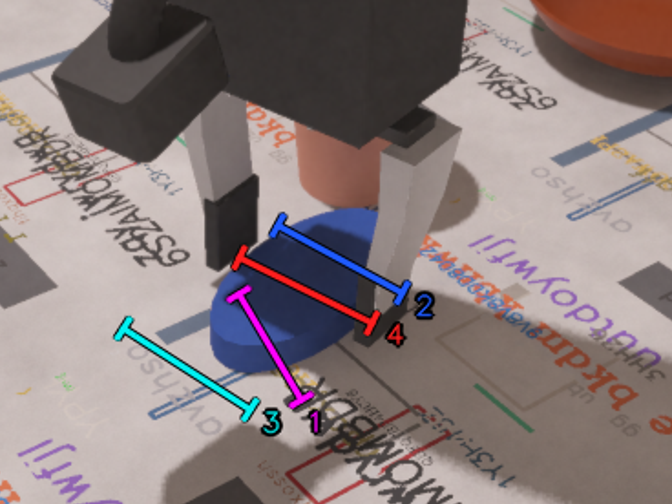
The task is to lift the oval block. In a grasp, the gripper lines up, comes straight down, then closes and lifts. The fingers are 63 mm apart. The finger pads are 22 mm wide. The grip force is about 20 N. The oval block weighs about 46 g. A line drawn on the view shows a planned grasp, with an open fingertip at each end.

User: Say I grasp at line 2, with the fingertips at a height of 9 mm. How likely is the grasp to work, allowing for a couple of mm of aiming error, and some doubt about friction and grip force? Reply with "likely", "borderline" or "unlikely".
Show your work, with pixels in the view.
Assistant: Open fingertips: [277, 225] and [402, 292]
Way in: clear.
The fingers overlap it by 4 mm from their tips.
Width at the pads: 48 mm
Once gripped, the pads press on it about 5° from head-on.
Weight: about 46 g
Center of mass: [305, 286], 19 mm horizontally from the middle of where it's gripped
The pads can hold that.
Answer: likely
